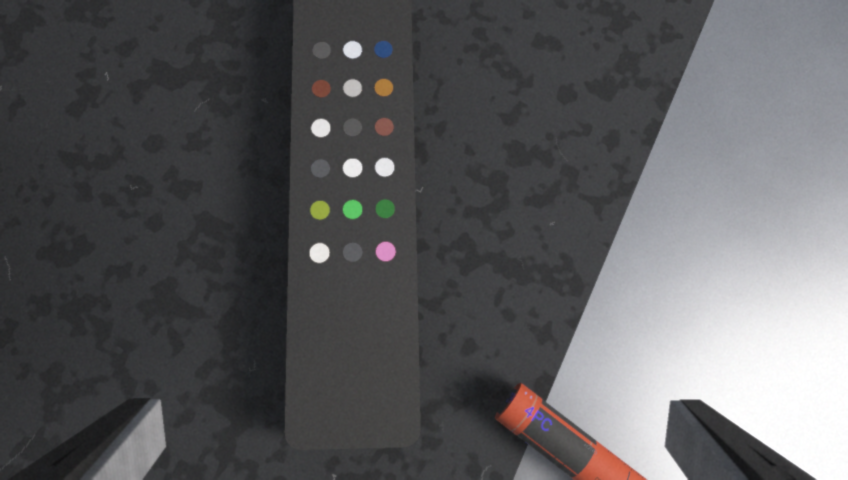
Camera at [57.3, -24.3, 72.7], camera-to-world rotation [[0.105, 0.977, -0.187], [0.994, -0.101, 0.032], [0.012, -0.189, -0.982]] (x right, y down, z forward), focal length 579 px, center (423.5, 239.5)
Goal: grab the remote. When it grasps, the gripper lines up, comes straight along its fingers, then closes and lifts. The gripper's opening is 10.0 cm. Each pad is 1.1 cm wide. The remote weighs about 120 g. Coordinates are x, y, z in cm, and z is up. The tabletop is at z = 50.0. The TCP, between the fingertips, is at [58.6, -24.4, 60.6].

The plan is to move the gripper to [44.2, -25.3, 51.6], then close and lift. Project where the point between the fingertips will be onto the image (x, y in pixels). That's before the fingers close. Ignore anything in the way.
[358, 23]

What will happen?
It's held firmly, and lifts cleanly.

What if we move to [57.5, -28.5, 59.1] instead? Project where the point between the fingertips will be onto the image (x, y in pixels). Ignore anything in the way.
[231, 382]

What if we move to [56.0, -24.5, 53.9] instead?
[406, 314]

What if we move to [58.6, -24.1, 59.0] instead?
[430, 412]

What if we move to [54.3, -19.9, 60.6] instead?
[604, 192]

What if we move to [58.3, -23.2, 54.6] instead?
[456, 383]

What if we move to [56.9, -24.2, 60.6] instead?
[417, 333]
